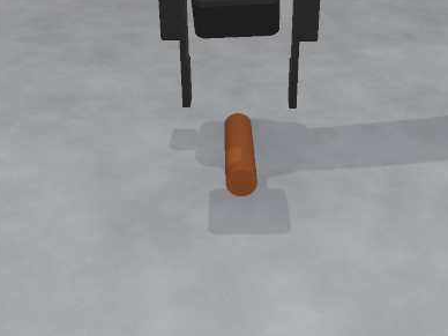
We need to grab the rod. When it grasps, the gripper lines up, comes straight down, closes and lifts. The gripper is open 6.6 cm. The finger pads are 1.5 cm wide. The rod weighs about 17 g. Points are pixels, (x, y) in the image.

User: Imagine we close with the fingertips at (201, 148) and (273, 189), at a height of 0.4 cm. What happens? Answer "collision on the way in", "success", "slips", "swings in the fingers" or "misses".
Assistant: success
